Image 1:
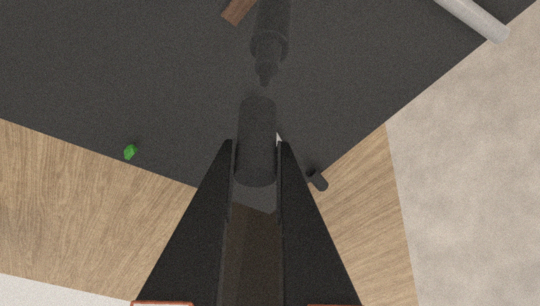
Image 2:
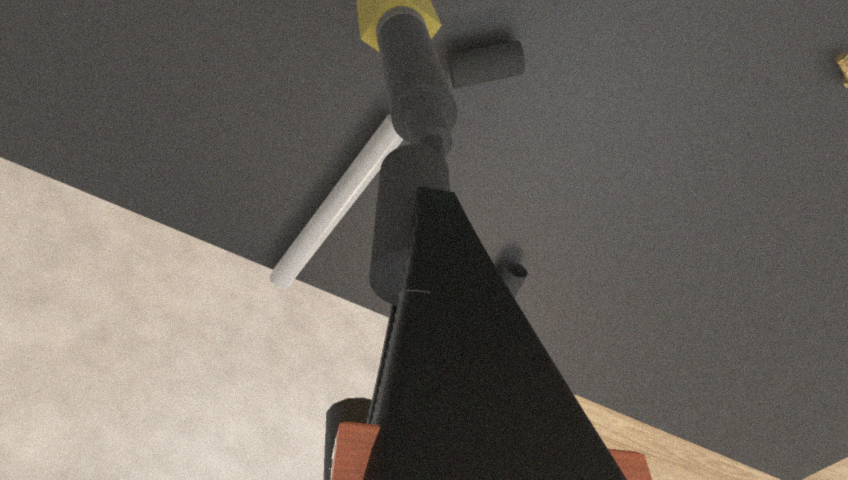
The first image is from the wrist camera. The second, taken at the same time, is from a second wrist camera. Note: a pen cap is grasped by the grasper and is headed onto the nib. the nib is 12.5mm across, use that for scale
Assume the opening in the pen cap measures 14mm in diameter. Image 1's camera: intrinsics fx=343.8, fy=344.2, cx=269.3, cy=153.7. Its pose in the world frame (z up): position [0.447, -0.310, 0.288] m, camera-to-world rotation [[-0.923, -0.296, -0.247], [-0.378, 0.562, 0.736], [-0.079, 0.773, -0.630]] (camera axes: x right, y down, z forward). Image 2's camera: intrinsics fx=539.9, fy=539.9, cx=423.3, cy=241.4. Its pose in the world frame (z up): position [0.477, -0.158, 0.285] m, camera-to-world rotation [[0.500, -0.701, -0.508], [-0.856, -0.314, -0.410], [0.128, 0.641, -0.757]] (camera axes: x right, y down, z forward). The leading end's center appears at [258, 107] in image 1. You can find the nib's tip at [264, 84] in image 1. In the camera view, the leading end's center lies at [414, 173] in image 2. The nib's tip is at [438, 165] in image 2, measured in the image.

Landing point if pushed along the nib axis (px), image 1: [259, 96]
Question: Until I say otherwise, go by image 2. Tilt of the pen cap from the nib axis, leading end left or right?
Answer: Right
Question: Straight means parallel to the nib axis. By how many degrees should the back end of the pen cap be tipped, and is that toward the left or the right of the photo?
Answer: 8°, toward the right.
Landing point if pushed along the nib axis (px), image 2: [411, 156]
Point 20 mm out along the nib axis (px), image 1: [259, 115]
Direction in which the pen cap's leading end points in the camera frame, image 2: [0.00, -0.68, 0.73]
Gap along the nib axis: 8 mm
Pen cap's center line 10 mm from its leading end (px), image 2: [413, 198]
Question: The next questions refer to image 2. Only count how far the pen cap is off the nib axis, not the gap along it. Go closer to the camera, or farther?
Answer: Farther.
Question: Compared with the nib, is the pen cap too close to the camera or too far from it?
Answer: Too close
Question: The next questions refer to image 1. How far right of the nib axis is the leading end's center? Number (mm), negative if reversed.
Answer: -1
